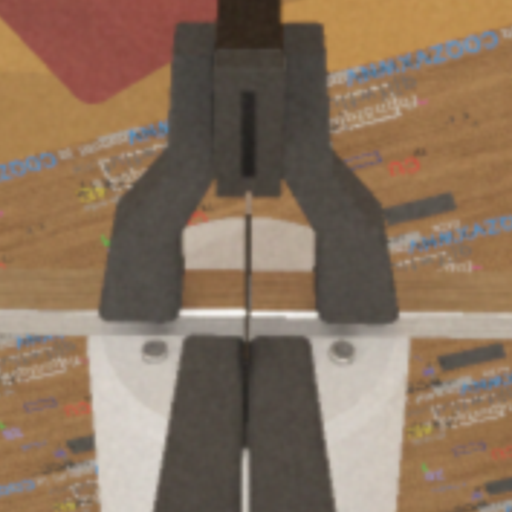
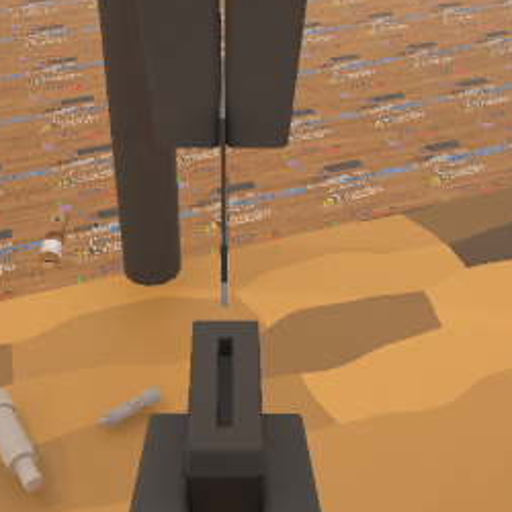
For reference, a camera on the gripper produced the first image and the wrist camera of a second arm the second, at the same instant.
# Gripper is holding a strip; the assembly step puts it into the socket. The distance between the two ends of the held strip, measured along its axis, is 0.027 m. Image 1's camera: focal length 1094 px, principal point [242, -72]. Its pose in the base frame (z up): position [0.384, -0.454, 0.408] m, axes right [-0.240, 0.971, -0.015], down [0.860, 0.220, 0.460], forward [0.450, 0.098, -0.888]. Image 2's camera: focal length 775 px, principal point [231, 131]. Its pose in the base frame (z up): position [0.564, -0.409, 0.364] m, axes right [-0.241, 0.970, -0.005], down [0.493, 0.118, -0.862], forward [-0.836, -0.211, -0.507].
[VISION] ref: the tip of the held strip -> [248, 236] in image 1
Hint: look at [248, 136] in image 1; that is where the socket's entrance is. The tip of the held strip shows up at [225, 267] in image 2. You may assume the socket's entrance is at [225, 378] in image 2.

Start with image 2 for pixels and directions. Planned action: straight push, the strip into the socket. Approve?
Yes. It's lined up and straight, so guide it straight in.
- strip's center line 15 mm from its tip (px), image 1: [247, 322]
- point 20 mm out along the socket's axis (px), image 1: [248, 229]
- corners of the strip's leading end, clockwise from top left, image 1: [245, 192], [251, 192], [251, 277], [245, 277]
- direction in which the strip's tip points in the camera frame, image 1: [0.01, -0.46, 0.89]
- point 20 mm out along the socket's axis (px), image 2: [224, 275]
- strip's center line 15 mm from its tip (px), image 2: [224, 174]
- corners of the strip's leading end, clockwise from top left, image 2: [222, 232], [228, 232], [227, 306], [221, 306]
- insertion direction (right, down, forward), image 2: [0.00, 0.86, 0.51]
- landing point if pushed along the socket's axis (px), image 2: [225, 378]
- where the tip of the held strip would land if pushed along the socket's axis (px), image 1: [249, 136]
